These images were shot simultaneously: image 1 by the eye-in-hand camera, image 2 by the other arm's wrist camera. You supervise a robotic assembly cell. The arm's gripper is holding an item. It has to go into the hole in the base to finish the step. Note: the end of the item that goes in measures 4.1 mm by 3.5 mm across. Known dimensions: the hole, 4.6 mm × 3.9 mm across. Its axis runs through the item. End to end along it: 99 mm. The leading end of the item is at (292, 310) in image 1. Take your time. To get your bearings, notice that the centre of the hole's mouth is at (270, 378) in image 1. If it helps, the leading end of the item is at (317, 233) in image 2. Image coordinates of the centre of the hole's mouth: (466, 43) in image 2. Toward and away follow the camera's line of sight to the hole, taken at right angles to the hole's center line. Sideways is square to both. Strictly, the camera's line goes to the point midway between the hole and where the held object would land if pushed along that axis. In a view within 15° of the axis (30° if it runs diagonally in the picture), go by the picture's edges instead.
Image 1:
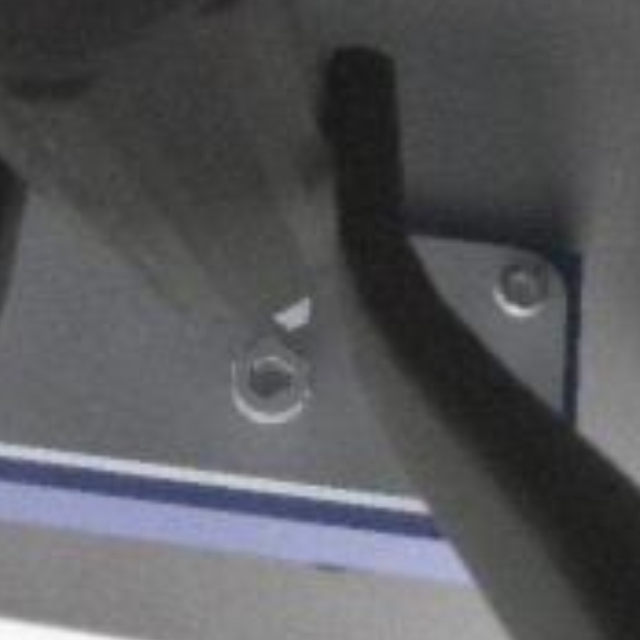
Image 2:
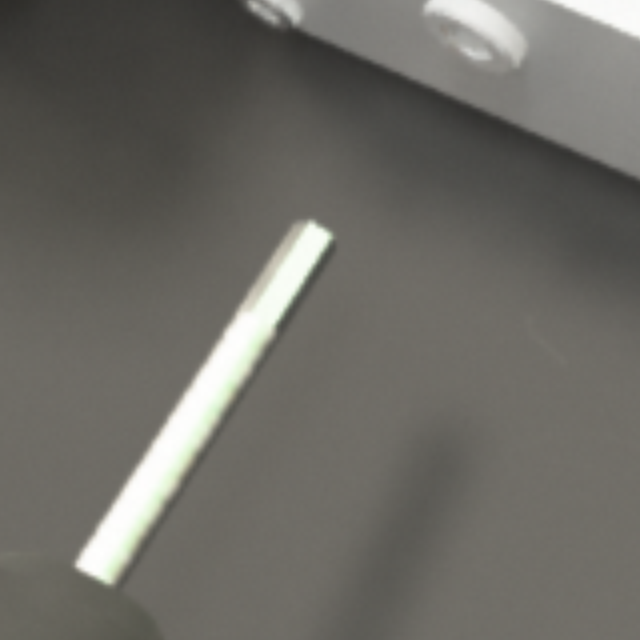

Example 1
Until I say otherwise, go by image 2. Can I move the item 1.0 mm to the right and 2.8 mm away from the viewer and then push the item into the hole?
Not yet. That move goes the wrong way. Tilt the item's back end 2° to the left and 8° away from the viewer, pivoting on its tip. Move the item 1.0 mm to the right and 2.8 mm toward the viewer. Then slide it straight in.

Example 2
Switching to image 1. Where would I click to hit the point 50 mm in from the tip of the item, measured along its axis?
(212, 166)

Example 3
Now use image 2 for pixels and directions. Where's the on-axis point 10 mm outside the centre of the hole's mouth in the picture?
(402, 133)

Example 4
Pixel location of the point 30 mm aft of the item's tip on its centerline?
(129, 527)

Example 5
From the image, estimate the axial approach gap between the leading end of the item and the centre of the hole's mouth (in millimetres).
20.7 mm

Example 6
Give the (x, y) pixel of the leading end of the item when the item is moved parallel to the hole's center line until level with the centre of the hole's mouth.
(450, 45)

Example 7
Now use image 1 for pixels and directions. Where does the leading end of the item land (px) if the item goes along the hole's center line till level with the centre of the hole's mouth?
(292, 364)

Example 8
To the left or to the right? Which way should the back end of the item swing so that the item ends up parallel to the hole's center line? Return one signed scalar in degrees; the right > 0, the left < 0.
7

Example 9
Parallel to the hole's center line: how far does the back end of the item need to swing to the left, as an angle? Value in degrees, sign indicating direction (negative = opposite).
-7
